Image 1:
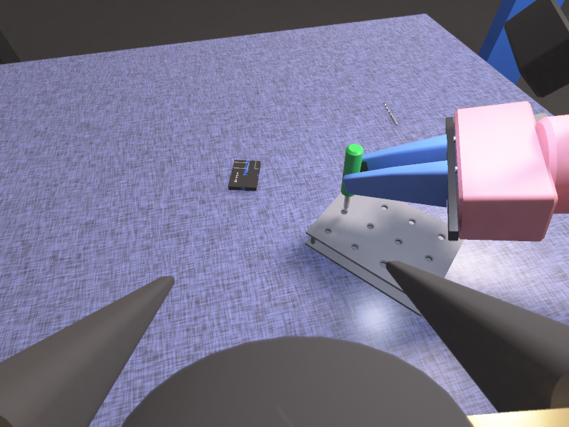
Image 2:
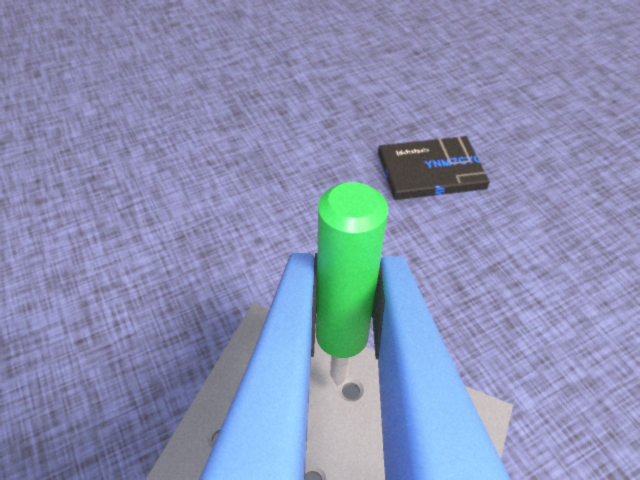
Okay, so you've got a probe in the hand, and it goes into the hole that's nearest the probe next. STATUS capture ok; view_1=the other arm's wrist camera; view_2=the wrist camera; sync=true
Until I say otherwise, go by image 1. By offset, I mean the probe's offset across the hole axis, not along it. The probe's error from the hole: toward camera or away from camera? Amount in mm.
Toward camera, 4.4 mm.

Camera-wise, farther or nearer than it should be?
Nearer

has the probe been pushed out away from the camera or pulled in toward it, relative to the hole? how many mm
pulled in toward the camera, 4.4 mm

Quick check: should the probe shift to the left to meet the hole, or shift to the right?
It should shift to the left.

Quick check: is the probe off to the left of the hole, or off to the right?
It's off to the right.

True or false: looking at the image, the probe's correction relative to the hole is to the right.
False

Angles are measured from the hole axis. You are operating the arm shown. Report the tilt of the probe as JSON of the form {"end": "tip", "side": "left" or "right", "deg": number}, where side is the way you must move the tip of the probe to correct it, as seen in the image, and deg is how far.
{"end": "tip", "side": "left", "deg": 2}
